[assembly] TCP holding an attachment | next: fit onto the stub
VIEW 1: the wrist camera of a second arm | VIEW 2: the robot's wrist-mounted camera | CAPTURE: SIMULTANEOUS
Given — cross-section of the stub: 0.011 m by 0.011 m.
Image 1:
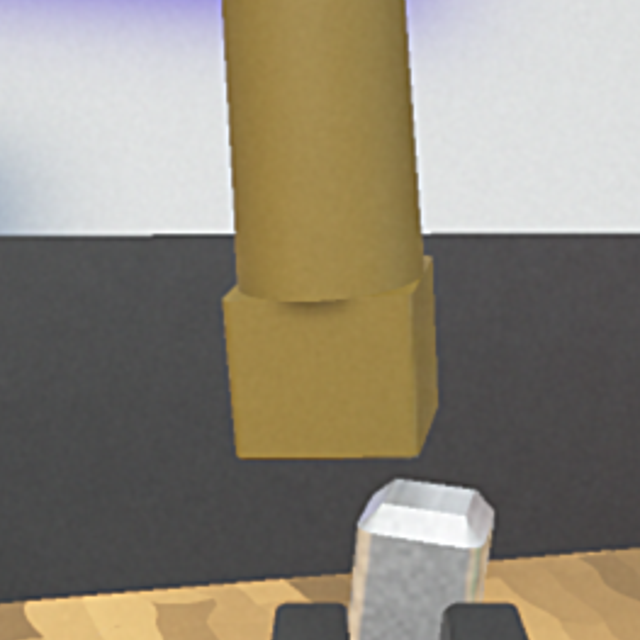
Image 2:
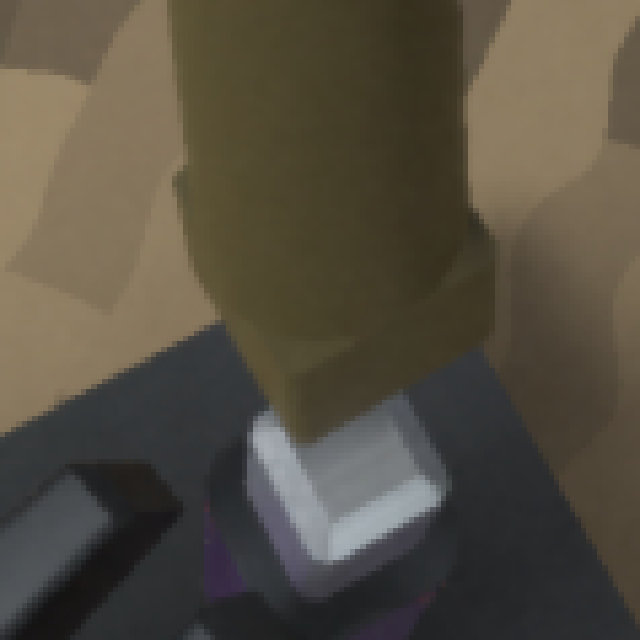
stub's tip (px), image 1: (429, 497)
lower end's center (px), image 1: (340, 432)
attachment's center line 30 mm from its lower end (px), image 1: (318, 86)
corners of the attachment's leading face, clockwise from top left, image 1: (271, 407), (439, 404), (418, 459), (233, 461)
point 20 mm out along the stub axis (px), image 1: (457, 270)
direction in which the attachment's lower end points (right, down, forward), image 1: [0.08, 0.92, 0.38]
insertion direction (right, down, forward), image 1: [-0.07, 0.92, 0.39]
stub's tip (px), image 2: (351, 452)
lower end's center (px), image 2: (340, 295)
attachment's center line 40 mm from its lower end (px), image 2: (317, 27)
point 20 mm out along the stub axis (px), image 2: (371, 388)
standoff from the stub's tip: 3.5 mm
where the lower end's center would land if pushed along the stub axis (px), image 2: (337, 307)
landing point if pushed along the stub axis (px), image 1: (337, 468)
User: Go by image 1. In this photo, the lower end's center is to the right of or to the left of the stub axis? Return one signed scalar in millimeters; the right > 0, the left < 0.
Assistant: -8.5
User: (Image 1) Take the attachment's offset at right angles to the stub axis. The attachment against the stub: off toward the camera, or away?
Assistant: away
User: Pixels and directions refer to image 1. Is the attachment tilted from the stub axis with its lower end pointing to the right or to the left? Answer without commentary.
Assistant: right
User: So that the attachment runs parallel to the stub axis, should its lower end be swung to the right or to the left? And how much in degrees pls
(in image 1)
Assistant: left, 9 degrees
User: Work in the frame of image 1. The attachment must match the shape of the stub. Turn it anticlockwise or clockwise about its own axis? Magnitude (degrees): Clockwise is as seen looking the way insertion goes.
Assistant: clockwise, 2 degrees
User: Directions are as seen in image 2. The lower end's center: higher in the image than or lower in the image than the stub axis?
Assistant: higher
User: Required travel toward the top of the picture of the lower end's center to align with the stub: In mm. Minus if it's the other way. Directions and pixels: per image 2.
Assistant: -9.9
